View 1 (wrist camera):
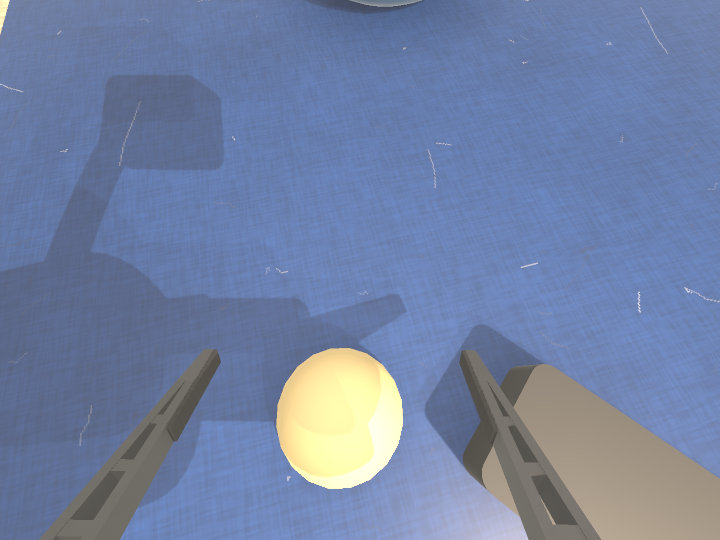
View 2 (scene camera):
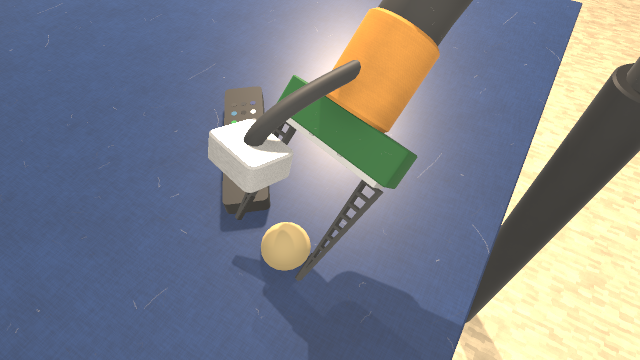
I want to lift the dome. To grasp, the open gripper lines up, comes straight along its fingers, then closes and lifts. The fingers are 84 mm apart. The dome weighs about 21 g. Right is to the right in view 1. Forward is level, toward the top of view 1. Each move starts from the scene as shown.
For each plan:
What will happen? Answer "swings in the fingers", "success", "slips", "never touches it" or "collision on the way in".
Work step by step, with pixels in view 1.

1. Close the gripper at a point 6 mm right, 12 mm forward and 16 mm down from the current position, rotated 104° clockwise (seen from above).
Open fingertips: [329, 441] and [381, 240]
Their height above the table: 12 mm
Way in: a finger hits the dome at [292, 437].
Answer: collision on the way in

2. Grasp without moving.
Open fingertips: [219, 355] and [460, 356]
Their height above the table: 28 mm
Way in: clear.
Between the pads: nothing. They close 6 mm to the side of it.
Answer: never touches it
